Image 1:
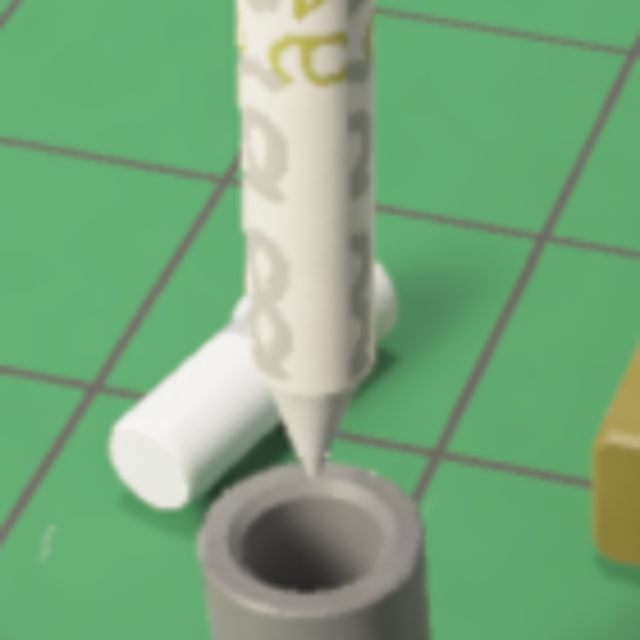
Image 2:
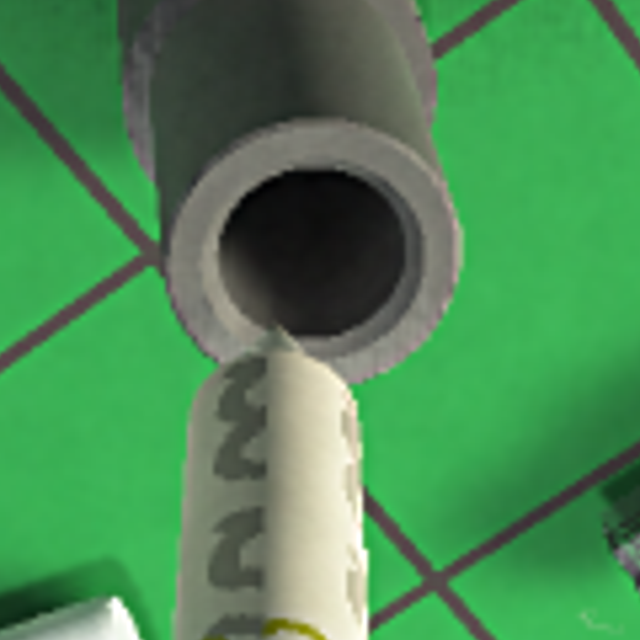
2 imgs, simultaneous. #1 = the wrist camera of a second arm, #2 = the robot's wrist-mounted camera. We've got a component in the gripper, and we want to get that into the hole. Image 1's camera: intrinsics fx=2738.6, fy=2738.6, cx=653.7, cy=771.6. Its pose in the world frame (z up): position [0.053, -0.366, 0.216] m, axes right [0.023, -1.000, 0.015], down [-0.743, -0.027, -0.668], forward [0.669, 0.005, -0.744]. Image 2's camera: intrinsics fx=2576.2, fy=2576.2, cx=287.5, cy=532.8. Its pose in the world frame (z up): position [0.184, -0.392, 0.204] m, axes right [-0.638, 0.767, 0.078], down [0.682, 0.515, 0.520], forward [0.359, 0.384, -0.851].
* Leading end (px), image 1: (314, 473)
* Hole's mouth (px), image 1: (311, 534)
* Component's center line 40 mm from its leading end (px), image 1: (307, 78)
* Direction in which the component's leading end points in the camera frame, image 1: [-0.07, 0.71, 0.70]
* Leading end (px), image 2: (274, 330)
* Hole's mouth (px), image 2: (313, 262)
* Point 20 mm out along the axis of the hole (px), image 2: (341, 404)
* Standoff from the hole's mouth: 3 mm
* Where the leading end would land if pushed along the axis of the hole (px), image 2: (271, 308)
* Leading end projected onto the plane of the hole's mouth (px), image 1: (317, 501)
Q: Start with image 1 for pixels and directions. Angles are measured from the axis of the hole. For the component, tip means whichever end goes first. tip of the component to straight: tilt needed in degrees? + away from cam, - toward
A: +3°
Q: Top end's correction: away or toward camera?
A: toward
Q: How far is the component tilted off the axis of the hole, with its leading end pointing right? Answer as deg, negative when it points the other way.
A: -4
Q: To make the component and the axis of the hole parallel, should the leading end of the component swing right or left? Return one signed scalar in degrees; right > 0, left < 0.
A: +4
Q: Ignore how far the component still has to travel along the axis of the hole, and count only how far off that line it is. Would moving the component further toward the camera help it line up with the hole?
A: Yes
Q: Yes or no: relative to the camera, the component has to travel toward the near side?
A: Yes
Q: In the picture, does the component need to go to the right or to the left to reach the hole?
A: It needs to go to the left.
